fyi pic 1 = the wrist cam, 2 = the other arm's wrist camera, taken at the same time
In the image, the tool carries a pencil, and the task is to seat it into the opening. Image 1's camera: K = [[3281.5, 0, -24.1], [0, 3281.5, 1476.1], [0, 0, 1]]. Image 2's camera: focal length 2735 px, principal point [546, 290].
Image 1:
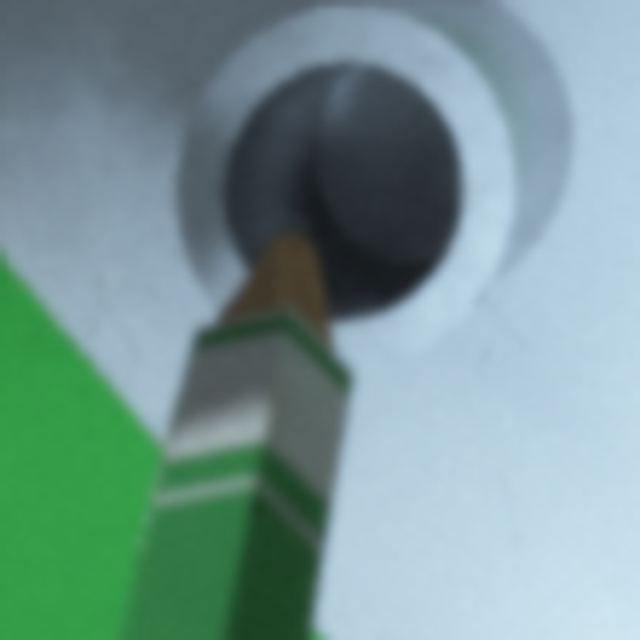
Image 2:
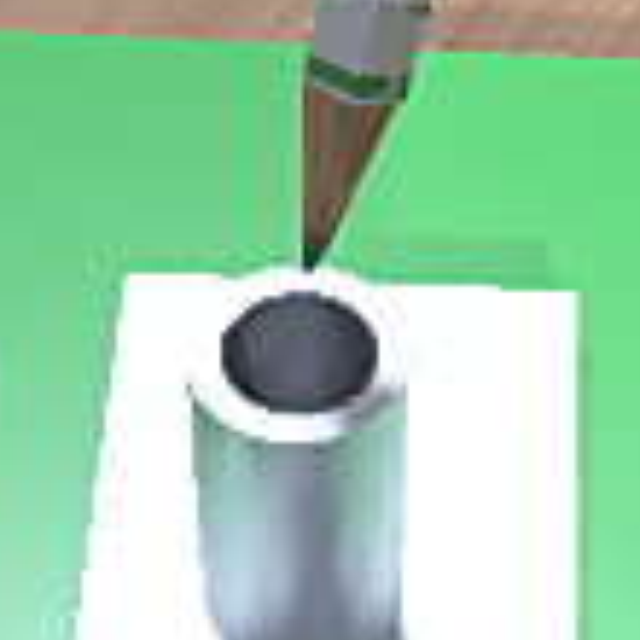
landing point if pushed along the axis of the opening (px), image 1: [328, 203]
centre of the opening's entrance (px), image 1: [342, 193]
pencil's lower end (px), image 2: [308, 272]
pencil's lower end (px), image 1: [297, 221]
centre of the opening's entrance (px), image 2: [298, 352]
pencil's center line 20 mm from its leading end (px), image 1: [263, 387]

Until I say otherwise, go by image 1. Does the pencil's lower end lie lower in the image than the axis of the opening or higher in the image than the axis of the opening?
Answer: lower

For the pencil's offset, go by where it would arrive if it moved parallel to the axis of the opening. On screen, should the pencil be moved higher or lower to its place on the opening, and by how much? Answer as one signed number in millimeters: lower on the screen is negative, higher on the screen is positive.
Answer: +0.6 mm
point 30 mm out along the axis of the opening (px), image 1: [258, 240]
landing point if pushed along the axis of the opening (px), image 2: [309, 353]

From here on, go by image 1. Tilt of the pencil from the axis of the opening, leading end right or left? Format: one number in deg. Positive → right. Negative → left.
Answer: -4

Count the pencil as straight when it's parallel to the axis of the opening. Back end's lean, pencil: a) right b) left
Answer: a
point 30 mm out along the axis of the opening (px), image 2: [294, 133]

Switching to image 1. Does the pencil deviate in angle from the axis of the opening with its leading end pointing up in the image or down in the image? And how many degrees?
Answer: 21° up
